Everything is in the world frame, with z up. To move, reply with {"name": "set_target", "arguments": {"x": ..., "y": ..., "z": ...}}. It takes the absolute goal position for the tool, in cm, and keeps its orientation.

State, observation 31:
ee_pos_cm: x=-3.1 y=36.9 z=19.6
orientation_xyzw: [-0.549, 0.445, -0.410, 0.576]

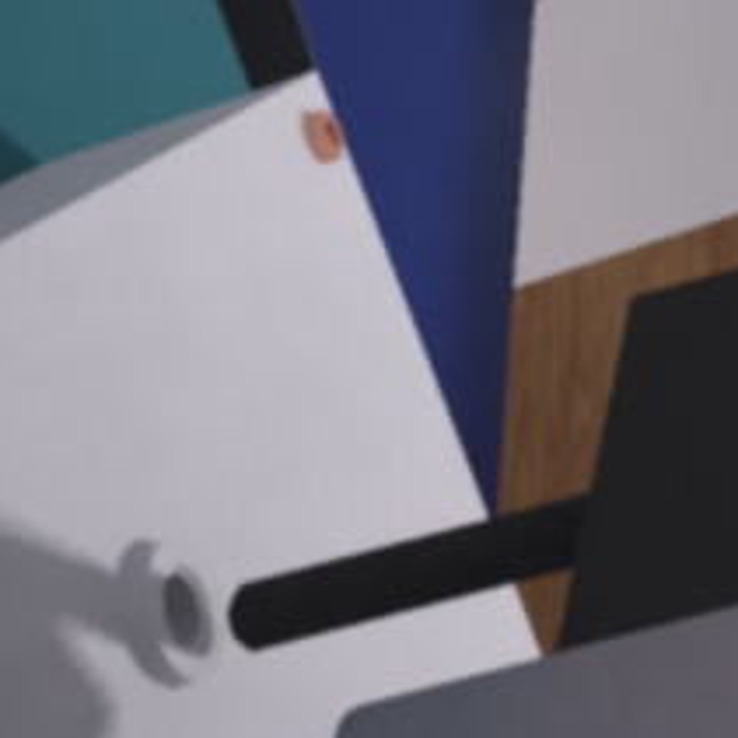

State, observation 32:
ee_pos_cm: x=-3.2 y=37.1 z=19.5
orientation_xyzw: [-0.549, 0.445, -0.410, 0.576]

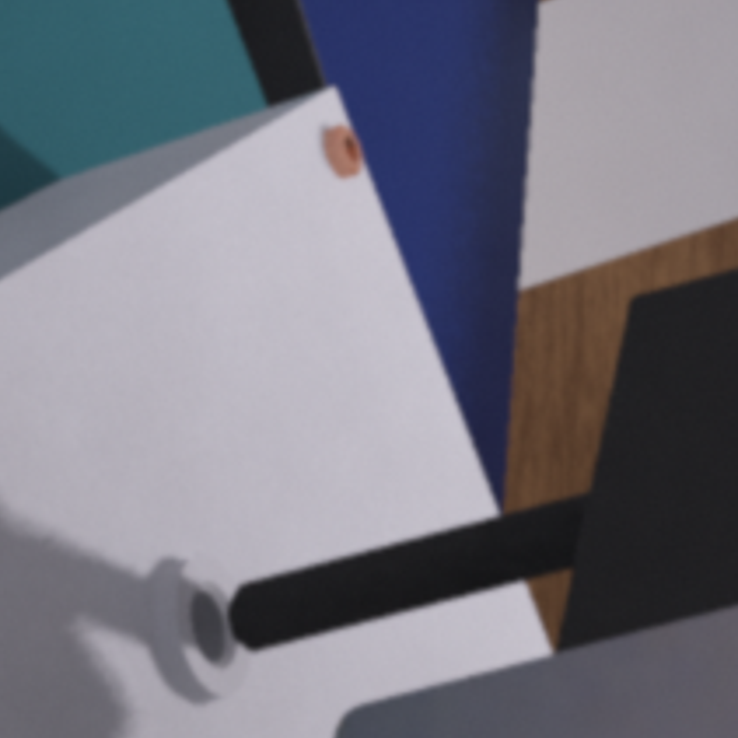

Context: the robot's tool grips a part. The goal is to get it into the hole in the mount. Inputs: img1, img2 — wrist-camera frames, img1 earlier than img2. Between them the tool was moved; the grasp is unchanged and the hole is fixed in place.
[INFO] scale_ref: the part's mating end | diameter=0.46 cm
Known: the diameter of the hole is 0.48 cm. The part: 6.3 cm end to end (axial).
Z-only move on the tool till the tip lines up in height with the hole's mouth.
{"name": "set_target", "arguments": {"x": -3.2, "y": 37.1, "z": 19.4}}
